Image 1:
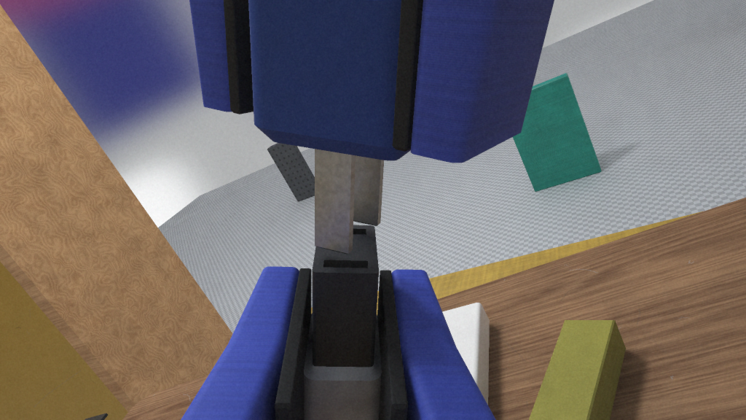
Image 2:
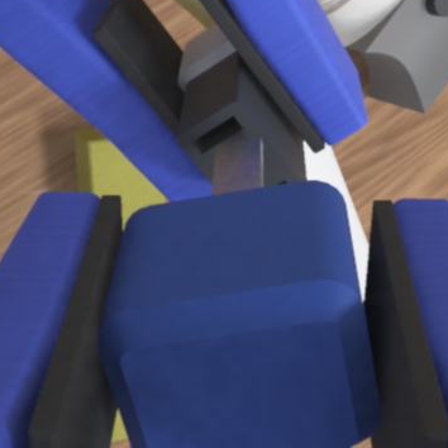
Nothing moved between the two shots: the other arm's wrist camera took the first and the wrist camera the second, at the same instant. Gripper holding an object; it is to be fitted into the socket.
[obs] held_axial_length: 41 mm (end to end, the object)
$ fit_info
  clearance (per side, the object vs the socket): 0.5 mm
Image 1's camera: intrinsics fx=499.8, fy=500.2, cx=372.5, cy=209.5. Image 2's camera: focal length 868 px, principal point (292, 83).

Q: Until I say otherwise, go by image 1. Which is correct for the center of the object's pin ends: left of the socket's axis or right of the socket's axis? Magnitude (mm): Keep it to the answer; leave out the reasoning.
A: Right, 0.5 mm
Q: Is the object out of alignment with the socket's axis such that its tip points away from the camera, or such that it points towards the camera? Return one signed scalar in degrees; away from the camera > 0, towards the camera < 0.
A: 0
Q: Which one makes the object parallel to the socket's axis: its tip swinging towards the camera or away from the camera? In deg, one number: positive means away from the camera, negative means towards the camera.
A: 0
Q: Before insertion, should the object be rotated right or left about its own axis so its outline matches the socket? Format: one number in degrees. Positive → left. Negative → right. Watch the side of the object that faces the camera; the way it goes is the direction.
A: -25
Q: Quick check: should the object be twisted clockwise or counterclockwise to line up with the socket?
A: counterclockwise
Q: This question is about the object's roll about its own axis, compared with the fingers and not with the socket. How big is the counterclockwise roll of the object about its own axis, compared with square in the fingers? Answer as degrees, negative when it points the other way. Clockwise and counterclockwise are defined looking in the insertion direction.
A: 12
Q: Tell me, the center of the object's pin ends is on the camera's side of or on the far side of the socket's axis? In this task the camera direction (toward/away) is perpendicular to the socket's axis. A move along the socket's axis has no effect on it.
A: Far side
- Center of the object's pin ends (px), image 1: (349, 235)
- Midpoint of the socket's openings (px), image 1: (346, 246)
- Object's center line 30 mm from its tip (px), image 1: (354, 61)
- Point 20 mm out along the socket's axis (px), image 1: (349, 135)
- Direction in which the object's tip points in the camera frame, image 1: [-0.05, 0.92, 0.38]
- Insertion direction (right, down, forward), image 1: [-0.05, 0.92, 0.38]
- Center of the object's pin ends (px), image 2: (248, 182)
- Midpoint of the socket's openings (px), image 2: (243, 167)
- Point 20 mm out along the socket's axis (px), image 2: (241, 250)
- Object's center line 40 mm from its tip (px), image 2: (243, 390)
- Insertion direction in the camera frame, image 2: [-0.03, -0.42, 0.91]
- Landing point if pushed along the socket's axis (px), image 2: (248, 177)
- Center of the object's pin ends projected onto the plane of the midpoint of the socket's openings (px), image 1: (349, 242)
